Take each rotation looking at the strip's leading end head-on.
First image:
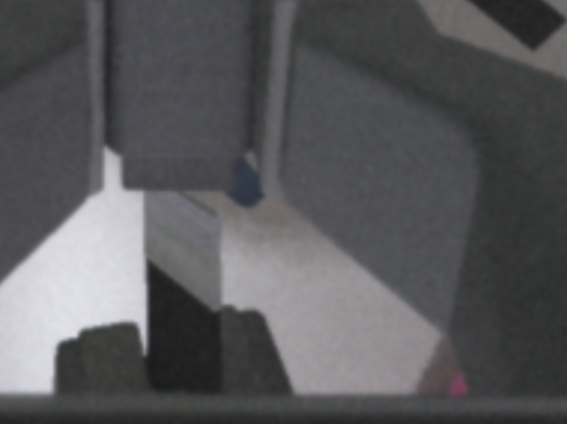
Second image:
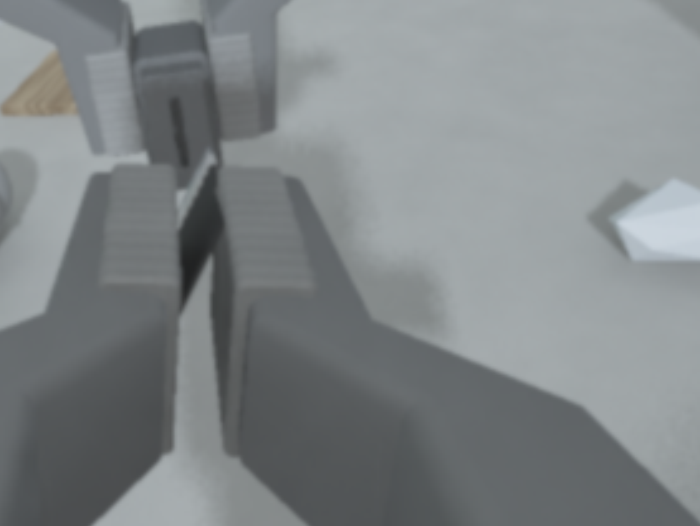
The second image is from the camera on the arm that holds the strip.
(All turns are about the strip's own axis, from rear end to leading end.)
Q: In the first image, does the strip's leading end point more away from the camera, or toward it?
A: toward
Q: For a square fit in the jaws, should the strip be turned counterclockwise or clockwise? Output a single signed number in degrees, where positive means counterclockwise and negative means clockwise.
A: -24
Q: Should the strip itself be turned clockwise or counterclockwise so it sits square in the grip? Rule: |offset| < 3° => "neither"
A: clockwise
